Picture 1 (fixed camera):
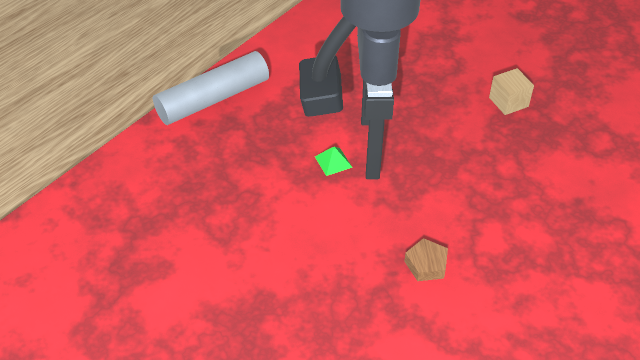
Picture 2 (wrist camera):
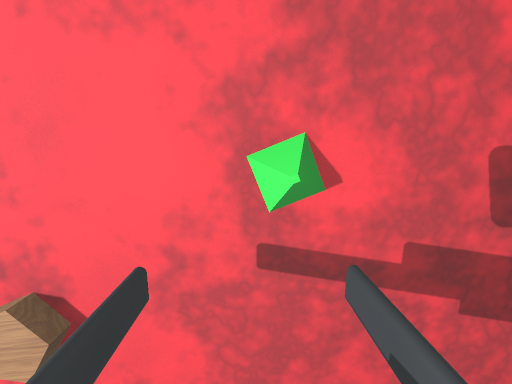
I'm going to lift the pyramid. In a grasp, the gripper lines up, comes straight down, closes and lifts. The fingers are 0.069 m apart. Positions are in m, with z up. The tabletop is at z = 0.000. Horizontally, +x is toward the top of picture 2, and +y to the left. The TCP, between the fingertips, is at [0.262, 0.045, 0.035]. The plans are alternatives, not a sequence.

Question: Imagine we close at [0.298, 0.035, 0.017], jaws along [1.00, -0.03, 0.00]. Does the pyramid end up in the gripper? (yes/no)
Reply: no

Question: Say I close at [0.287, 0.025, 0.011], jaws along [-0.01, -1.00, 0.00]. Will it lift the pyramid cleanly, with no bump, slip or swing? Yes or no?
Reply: No
